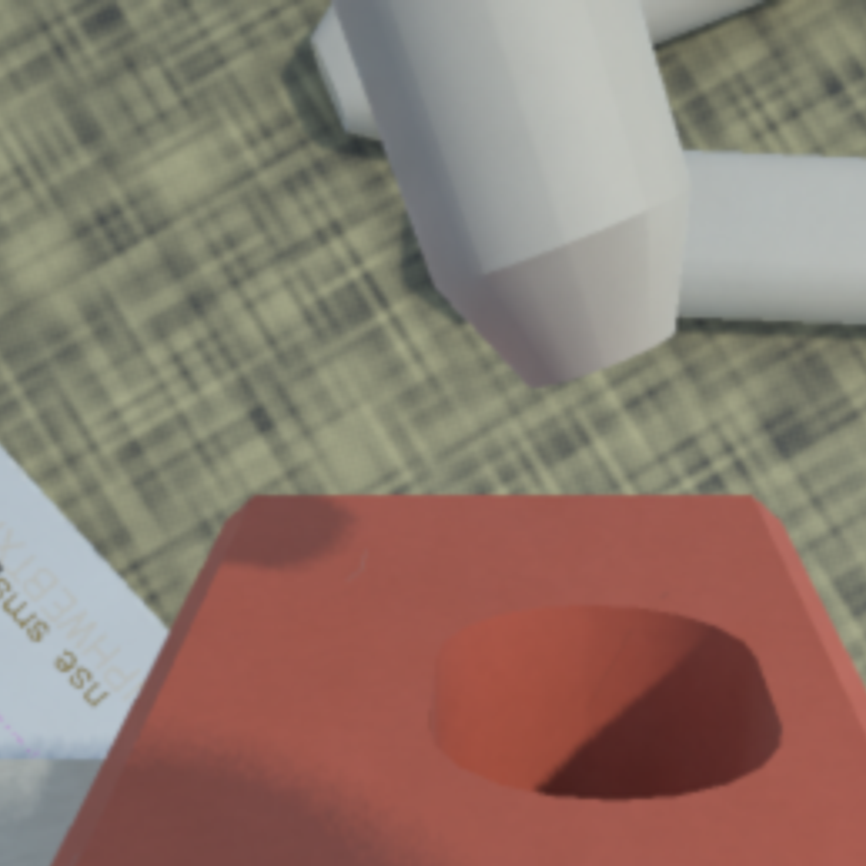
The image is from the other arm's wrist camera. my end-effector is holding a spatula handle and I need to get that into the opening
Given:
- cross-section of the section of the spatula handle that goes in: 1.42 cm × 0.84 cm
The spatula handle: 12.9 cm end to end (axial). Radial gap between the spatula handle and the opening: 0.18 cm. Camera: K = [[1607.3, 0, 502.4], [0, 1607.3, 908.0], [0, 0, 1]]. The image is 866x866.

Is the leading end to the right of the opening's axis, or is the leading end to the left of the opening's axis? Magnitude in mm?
Left, 0.4 mm
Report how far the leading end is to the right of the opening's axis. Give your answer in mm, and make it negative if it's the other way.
-0.4
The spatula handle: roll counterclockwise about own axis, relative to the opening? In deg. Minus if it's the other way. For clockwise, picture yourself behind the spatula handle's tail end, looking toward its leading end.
+1
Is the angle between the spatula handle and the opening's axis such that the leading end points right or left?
Right
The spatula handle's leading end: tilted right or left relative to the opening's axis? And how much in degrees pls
Right, 20°
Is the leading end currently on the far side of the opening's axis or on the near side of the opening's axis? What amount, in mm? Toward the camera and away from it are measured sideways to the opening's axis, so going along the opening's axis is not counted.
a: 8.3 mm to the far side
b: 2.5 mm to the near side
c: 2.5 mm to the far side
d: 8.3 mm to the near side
c
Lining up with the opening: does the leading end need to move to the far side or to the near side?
Near side
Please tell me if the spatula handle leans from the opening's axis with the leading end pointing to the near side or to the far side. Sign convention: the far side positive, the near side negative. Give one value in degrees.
-3
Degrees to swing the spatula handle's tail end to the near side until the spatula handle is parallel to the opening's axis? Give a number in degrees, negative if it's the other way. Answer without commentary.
+3
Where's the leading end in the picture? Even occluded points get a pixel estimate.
(598, 351)
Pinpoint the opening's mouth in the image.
(600, 689)
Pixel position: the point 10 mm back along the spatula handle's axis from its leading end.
(494, 34)
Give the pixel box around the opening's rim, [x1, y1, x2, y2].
[429, 605, 780, 799]
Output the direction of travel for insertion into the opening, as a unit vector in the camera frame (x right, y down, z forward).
[0.00, 0.86, 0.50]
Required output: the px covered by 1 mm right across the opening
28.0
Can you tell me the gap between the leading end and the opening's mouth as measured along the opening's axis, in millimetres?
11.2 mm
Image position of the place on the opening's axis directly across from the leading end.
(611, 367)
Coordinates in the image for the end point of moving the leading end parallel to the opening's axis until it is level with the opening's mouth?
(589, 663)
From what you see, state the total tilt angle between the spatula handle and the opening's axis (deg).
21°
